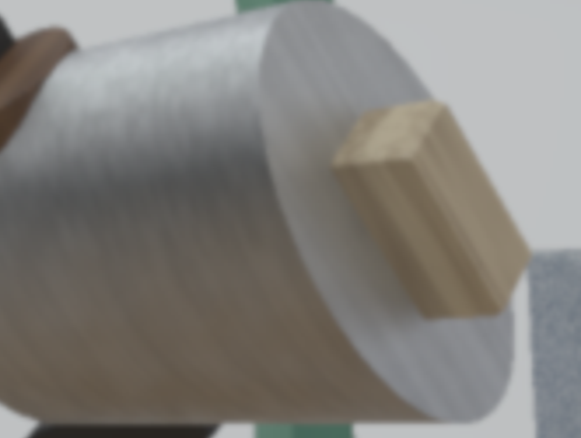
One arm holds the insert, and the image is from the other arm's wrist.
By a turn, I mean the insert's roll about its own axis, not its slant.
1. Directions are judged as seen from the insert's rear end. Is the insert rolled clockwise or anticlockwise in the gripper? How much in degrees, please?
clockwise, 4°
